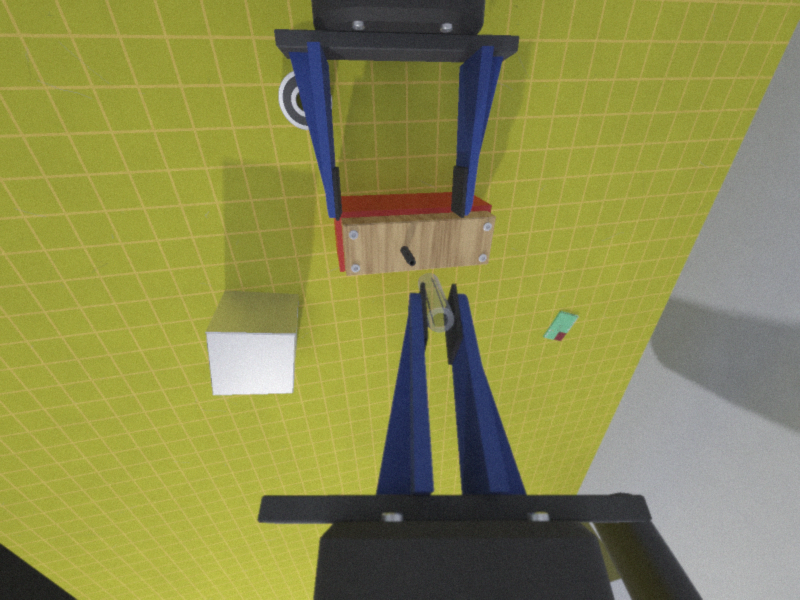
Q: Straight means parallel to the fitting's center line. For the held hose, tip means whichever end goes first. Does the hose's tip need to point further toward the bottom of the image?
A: No

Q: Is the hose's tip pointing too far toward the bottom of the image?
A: Yes

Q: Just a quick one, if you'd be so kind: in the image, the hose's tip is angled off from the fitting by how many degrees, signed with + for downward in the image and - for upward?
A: +8.9°

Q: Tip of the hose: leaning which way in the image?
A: Right

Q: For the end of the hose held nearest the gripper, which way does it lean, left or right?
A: left

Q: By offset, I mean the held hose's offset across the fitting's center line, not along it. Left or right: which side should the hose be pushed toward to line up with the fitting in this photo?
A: left

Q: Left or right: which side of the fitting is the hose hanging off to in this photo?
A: right

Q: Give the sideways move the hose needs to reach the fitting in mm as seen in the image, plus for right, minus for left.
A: -0.9 mm

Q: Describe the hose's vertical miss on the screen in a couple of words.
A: Too far up

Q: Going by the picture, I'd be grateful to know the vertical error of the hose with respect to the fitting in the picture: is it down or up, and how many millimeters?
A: Up, 1.5 mm

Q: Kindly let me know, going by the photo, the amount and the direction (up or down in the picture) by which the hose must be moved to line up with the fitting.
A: Down, 1.5 mm
